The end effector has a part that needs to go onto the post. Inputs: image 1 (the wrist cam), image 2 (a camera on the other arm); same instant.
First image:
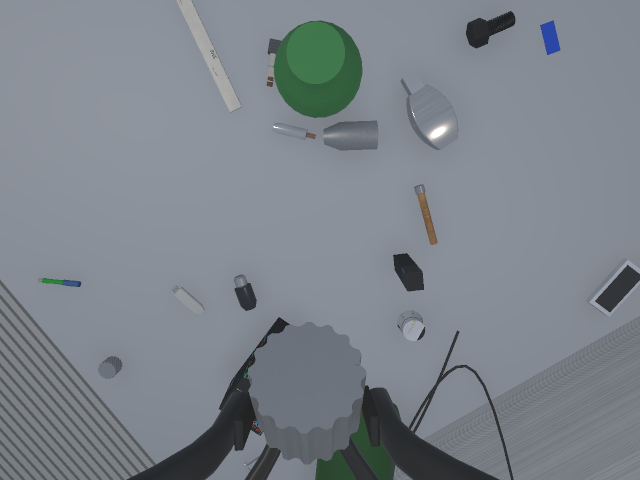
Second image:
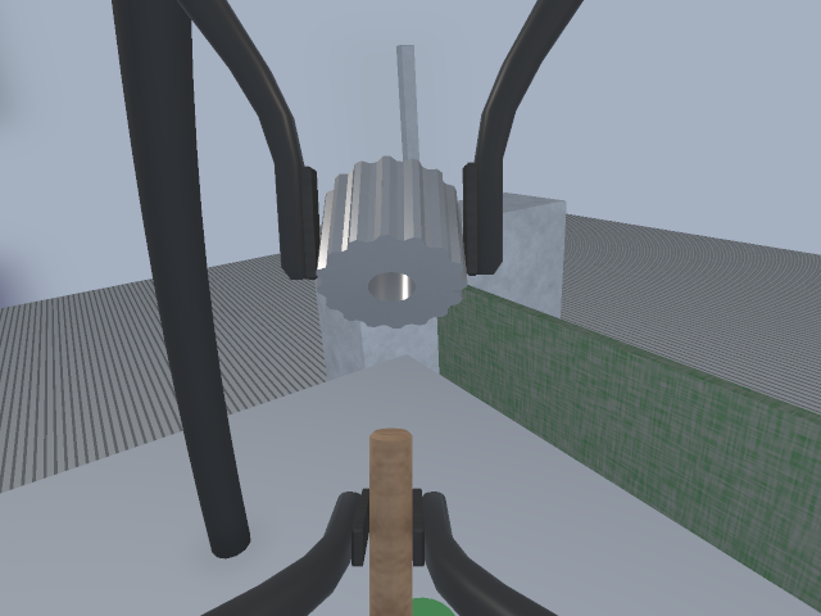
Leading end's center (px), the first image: [309, 407]
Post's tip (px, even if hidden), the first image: [308, 369]
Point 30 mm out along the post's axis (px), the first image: [307, 384]
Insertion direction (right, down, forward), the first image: [-0.02, 0.21, 0.98]
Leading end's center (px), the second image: [391, 287]
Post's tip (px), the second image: [391, 431]
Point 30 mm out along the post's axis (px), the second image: [391, 255]
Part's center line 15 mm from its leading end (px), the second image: [392, 219]
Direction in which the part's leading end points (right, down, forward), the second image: [0.01, 0.82, -0.58]
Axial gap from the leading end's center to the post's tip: 24.1 mm
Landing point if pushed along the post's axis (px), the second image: [391, 439]
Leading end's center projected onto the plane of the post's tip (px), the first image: [309, 391]
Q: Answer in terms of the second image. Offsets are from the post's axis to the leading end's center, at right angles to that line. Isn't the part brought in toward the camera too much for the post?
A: Yes
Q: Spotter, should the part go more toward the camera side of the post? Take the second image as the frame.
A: No
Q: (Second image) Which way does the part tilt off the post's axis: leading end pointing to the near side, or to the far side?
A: Near side
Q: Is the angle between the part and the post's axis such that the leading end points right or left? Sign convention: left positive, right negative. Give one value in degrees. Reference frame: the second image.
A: 0.4
